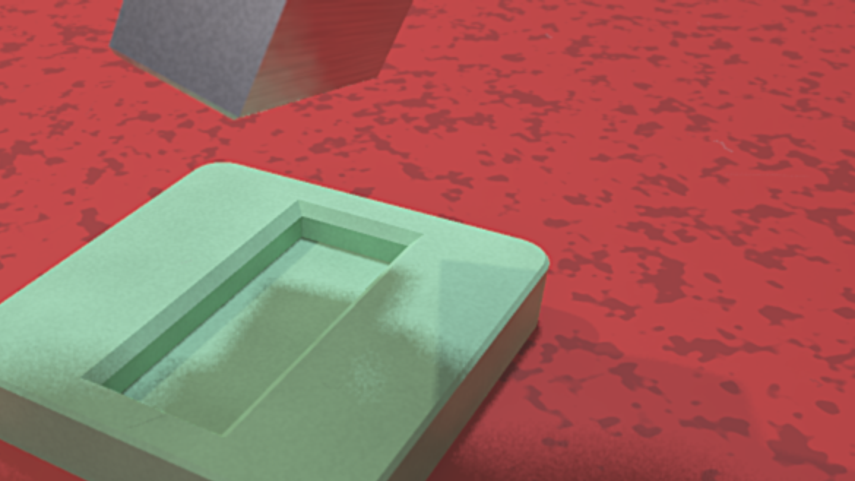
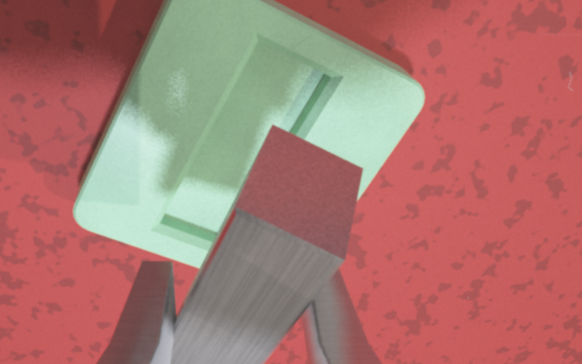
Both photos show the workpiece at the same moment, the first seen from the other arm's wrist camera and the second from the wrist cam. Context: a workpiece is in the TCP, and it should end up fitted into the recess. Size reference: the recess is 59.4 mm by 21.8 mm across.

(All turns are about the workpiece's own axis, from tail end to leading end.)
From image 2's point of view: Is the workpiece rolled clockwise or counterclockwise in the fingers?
clockwise
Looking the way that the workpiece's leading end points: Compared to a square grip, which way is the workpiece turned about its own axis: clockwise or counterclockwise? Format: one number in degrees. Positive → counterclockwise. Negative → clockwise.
-20
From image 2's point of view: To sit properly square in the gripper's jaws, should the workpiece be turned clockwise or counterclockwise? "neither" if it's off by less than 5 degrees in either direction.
counterclockwise
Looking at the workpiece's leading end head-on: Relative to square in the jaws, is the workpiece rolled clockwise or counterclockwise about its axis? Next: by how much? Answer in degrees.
20 degrees counterclockwise
